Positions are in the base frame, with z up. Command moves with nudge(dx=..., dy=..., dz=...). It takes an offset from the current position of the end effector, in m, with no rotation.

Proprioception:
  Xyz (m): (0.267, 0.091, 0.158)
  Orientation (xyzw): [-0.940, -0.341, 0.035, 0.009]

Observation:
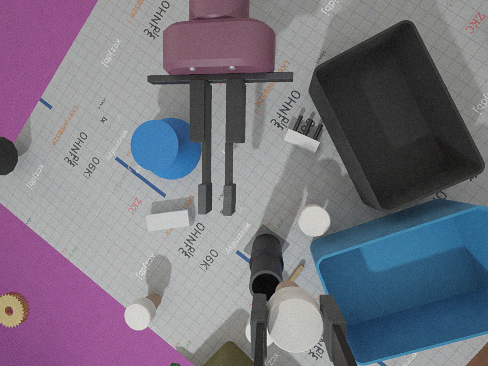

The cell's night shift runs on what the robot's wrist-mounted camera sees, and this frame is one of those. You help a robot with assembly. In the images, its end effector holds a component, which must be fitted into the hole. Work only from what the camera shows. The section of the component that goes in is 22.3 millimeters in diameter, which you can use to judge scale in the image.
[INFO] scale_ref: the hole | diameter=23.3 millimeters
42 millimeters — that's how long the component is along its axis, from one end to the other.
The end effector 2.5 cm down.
nudge(dx=0.000, dy=0.000, dz=-0.025)
